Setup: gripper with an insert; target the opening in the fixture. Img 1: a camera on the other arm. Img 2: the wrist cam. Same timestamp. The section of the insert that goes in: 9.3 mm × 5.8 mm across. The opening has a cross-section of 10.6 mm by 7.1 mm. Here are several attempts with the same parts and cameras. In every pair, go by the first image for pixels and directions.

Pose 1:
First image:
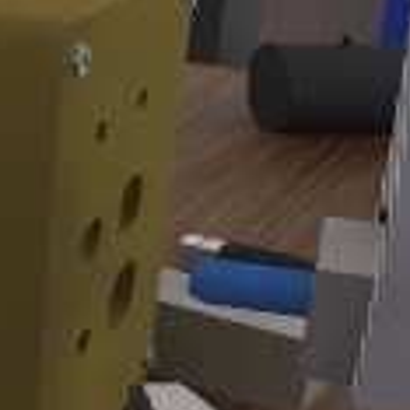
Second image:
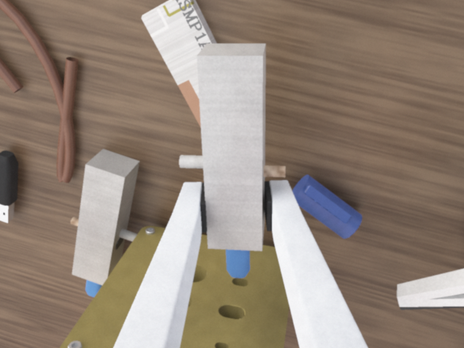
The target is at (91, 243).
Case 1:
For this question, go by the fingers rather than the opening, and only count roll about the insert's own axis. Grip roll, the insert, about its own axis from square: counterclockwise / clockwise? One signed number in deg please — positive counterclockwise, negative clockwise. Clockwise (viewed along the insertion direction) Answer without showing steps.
-7
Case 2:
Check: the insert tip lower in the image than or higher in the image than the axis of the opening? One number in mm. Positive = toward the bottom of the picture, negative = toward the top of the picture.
3
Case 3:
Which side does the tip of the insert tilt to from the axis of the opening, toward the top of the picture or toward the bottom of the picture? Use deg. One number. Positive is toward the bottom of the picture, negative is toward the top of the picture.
2
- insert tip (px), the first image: (191, 278)
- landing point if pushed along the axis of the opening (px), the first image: (88, 260)
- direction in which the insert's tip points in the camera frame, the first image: [-0.95, -0.17, 0.27]

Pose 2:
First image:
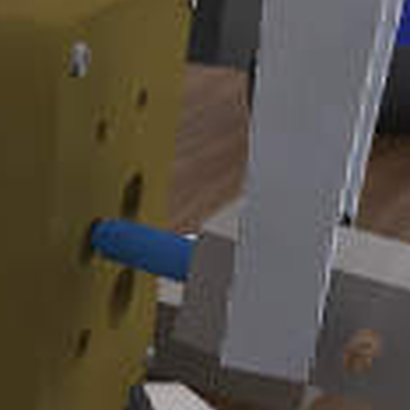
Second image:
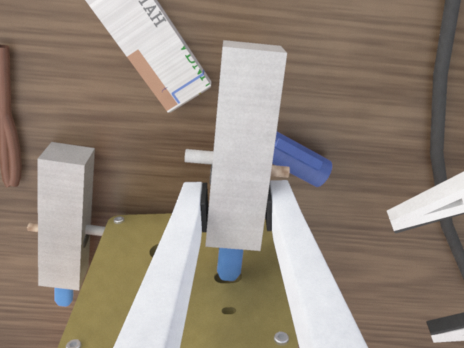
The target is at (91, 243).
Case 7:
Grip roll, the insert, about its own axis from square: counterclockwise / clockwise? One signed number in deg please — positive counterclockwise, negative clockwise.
0
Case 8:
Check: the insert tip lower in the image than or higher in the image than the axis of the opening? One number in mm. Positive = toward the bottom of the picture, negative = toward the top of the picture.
-2
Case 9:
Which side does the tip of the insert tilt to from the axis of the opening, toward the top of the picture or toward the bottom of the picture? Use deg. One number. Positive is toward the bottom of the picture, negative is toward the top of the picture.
-7
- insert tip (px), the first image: (98, 234)
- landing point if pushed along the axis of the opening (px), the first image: (92, 233)
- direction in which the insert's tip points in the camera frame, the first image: [-0.86, -0.33, 0.40]

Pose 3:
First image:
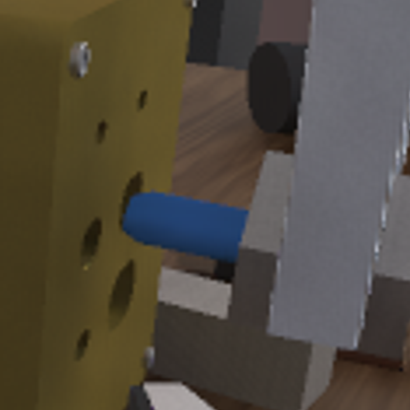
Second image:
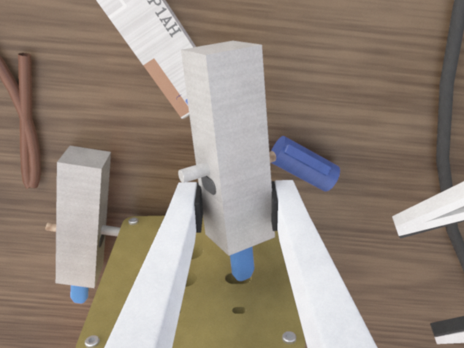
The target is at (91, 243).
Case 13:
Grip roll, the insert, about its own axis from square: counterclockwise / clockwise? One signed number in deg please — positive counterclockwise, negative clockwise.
30
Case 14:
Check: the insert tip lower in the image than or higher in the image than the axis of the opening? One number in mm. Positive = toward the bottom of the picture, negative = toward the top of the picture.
-6
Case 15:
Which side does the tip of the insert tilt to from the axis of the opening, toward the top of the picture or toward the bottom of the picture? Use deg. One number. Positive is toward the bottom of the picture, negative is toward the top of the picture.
-2
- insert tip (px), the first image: (127, 213)
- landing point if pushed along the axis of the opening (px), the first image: (90, 207)
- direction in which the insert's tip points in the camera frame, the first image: [-0.94, -0.23, 0.25]
